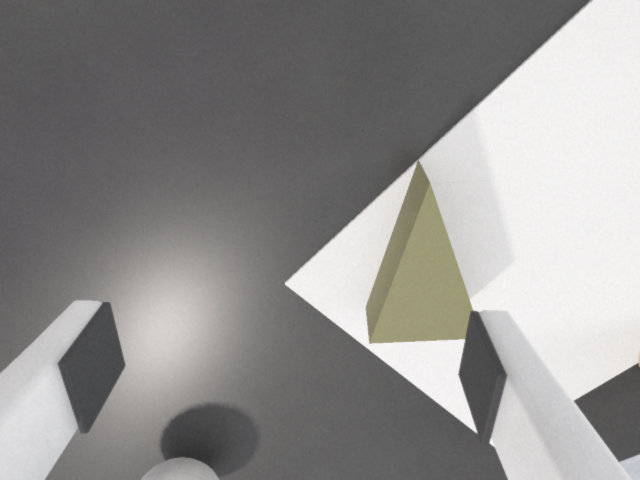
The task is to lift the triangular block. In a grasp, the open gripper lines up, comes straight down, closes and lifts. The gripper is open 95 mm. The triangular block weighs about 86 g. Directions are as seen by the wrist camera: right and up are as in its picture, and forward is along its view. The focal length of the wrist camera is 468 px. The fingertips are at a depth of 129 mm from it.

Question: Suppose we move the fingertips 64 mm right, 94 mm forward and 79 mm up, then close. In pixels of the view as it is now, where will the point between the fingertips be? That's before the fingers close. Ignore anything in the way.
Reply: (435, 131)

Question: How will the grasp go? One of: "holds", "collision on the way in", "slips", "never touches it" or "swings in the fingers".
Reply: never touches it
